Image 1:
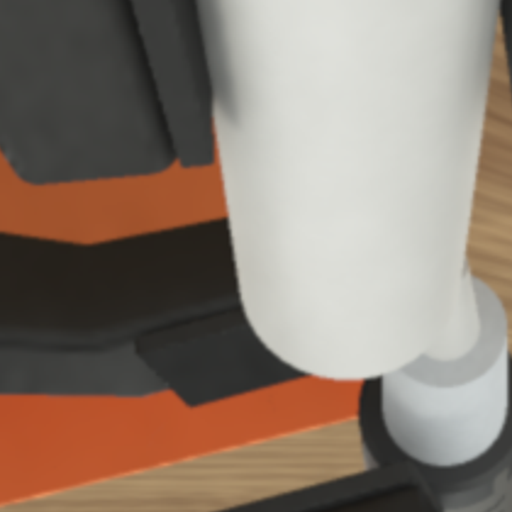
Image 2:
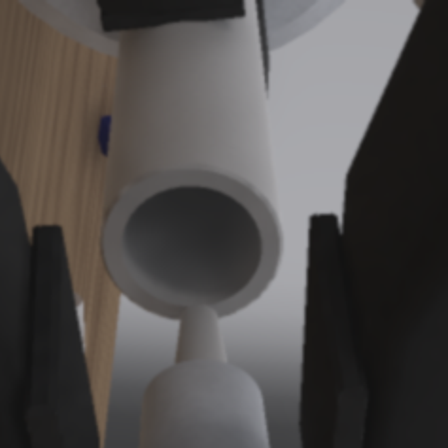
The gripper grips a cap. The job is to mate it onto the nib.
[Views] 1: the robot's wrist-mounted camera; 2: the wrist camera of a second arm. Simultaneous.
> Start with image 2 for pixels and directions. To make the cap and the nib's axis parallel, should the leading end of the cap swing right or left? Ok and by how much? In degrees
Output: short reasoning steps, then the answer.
Leading end at [192, 248]
30 mm back along its center line: [190, 85]
If it were straight, that would be at [185, 72]
The difference has a component of 4.5 px right
At about 10.3 px/mm, that's 4.5 / 10.3 = 0.4 mm
Its rear end leans asin(0.4 / 30) = 1° that way, so its leading end points left
Answer: right, 1°
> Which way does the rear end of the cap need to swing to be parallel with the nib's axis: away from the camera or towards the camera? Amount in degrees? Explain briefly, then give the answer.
Leading end at [192, 248]
30 mm back along its center line: [190, 85]
If it were straight, that would be at [185, 72]
The difference has a component of 13.0 px away from the camera
At about 9.62 px/mm, that's 13.0 / 9.62 = 1.4 mm
Its rear end leans asin(1.4 / 30) = 3° that way, so its leading end points towards the camera
Answer: towards, 3°
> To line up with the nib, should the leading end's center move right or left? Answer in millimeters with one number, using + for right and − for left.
0.3
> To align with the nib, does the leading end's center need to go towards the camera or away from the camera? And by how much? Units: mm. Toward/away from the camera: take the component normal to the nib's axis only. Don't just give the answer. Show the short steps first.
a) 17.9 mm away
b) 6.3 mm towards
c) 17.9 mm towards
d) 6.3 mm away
Image 2: leading end at [192, 248], nib at [199, 318]
Image 1: leading end at [351, 275], nib at [445, 265]
Let g be the gap along the axis, d the offset away from image 2's camera, and s the offset to the right in image 2
s ≈ -0.3 mm
In image 2 it looks 5.5 mm out along the axis: 0.61 g - 0.79 d = 5.5
In image 1 it looks -6.2 mm across the axis (right is positive): 0.98 d + 0.22 s = -6.2
Solving: g = 0.9 mm, d = -6.3 mm
Answer: d
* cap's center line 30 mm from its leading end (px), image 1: [350, 27]
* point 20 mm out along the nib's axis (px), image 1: [446, 116]
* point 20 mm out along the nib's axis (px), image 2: [193, 189]
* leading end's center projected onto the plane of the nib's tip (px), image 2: [192, 254]
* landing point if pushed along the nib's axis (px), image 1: [351, 280]
